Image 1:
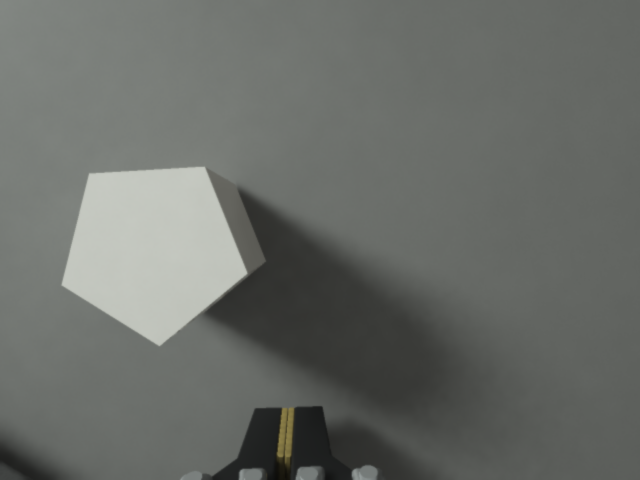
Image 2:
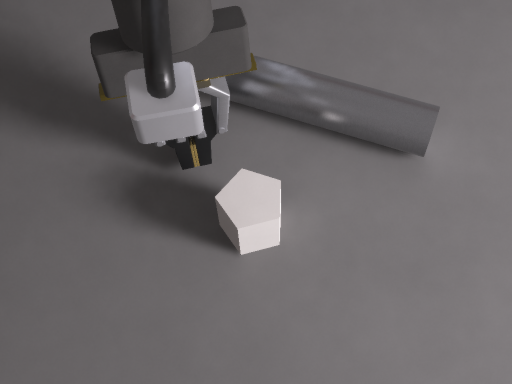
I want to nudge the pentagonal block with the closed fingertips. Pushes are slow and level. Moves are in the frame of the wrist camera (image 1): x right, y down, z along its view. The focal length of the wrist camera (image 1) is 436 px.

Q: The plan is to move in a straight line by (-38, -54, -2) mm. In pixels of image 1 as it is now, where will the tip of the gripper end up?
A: (175, 274)

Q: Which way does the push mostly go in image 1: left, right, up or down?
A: up

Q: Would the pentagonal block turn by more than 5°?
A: Yes.

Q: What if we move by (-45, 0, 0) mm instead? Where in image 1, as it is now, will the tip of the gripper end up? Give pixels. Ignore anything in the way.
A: (152, 436)
